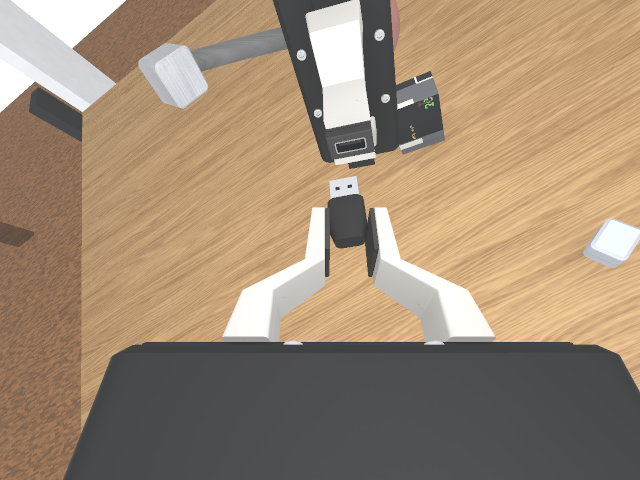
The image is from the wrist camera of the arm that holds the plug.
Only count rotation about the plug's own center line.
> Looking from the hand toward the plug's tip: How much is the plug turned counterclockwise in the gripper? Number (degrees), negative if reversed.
13

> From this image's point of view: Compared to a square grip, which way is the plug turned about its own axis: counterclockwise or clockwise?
counterclockwise

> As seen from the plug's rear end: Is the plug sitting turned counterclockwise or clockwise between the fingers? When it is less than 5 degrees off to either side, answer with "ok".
counterclockwise

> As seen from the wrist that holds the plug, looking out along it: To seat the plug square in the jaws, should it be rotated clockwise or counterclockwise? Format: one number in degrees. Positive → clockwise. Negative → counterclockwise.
13
